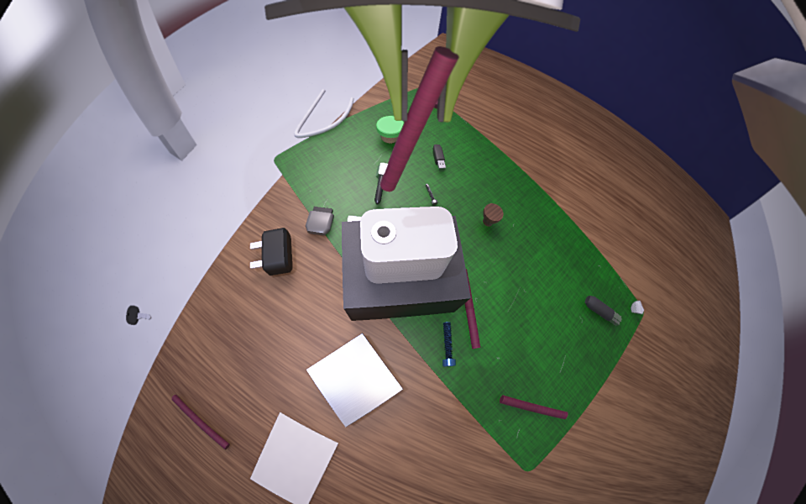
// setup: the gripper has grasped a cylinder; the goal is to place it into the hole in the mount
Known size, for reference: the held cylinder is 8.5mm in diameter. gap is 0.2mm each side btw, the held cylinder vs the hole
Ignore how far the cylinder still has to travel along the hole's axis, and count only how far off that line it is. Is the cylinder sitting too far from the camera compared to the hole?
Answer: Yes
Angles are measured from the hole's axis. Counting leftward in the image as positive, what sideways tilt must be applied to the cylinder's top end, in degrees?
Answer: 13°
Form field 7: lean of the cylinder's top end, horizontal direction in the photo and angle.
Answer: Right, 13°
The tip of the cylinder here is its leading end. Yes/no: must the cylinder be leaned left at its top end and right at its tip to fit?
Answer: yes
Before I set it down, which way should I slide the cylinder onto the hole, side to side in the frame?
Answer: Left
